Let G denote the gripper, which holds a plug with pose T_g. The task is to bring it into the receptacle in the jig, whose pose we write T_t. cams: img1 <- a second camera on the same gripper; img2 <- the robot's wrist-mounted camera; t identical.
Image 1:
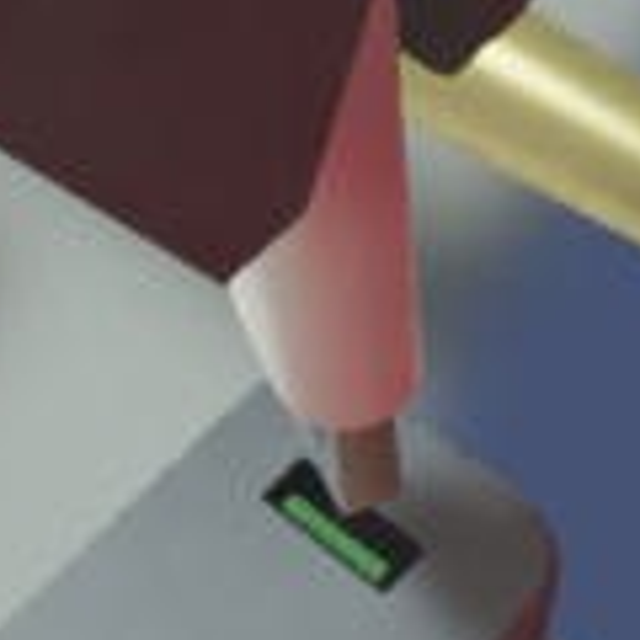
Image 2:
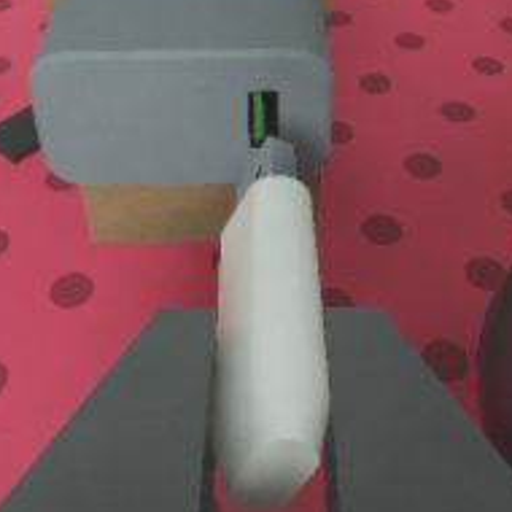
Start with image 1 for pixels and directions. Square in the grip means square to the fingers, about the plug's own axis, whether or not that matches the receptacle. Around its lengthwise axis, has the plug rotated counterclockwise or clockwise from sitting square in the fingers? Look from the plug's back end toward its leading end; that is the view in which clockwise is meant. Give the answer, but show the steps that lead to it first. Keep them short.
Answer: Across its leading end, its midline runs from (311, 452) to (369, 430)
Square in the fingers, that would run from (319, 462) to (360, 420)
So it's rolled about 26° clockwise
Answer: clockwise

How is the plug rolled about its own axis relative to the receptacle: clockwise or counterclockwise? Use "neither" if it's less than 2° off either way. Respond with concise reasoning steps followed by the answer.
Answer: Across its leading end, its midline runs from (311, 452) to (369, 430)
Matched to the receptacle, that would run from (319, 462) to (360, 420)
So it's rolled about 27° clockwise
Answer: clockwise

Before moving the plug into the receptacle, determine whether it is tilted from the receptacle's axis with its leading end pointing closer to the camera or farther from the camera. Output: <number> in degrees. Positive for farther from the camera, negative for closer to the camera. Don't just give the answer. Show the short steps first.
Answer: If it were straight, the plug would be seen about 31° from end-on
It's seen about 36° from end-on
Its back end leans 36 - 31 = 5° farther from the camera, so its leading end points closer to the camera
Answer: -5

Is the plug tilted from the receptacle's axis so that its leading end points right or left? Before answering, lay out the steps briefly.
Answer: Leading end at (340, 441)
20 mm back along its center line: (314, 252)
If it were straight, that would be at (340, 269)
The difference has a component of 26.5 px left
At about 16.11 px/mm, that's 26.5 / 16.11 = 1.6 mm
Its back end leans asin(1.6 / 20) = 5° that way, so its leading end points right
Answer: right

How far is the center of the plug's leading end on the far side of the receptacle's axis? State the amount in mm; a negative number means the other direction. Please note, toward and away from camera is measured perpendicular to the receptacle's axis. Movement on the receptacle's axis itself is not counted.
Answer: 0.0

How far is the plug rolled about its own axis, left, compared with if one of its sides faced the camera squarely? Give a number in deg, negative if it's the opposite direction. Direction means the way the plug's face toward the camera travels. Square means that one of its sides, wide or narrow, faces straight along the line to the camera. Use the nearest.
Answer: -17
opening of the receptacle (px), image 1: (342, 523)
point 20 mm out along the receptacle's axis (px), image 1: (342, 376)
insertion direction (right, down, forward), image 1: [0.03, 0.66, 0.75]
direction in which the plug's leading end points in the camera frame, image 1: [0.11, 0.71, 0.69]
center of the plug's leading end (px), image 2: (264, 167)
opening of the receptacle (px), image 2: (263, 120)
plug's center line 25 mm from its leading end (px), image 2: (267, 284)
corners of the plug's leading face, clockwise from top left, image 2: (268, 134), (294, 144), (260, 199), (234, 190)
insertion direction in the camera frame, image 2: [-0.02, -0.58, 0.82]
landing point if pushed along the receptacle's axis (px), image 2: (263, 119)
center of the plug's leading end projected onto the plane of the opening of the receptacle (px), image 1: (340, 522)
